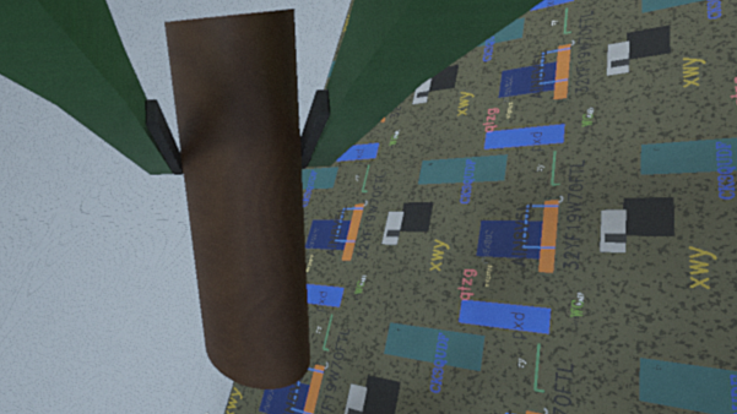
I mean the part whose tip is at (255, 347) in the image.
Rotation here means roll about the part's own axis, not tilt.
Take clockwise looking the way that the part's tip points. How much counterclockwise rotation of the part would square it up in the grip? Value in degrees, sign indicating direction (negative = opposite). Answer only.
-26
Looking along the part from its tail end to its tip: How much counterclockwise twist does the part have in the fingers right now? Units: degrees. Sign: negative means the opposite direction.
26
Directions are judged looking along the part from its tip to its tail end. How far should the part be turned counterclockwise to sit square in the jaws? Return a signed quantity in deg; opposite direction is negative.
26
